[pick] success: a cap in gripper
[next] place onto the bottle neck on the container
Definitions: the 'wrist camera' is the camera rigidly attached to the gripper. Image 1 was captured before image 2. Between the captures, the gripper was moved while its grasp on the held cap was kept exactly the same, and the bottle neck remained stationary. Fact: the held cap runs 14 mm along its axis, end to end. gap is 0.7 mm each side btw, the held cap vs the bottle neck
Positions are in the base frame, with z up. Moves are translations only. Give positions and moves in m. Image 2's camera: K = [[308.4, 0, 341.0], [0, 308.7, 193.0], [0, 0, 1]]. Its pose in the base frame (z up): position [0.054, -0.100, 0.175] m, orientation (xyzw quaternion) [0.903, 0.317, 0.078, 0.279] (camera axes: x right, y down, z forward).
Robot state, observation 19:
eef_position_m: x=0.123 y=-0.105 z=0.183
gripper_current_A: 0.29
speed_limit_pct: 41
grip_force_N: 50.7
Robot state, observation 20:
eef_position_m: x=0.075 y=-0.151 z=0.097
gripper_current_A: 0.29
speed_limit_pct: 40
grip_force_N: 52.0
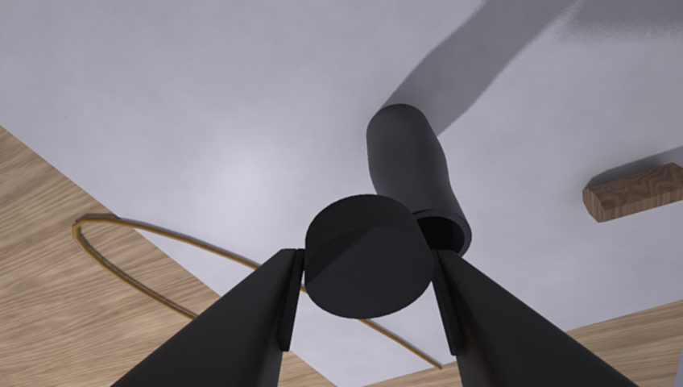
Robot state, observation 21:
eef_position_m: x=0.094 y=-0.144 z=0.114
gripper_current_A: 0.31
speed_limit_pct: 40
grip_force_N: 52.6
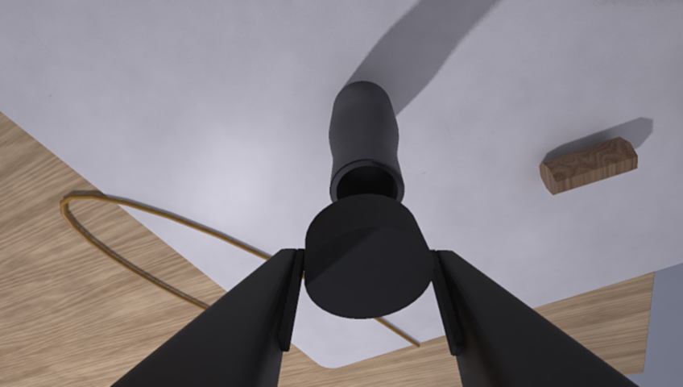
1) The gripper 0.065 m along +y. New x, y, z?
x=0.094 y=-0.079 z=0.114

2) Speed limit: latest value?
40%
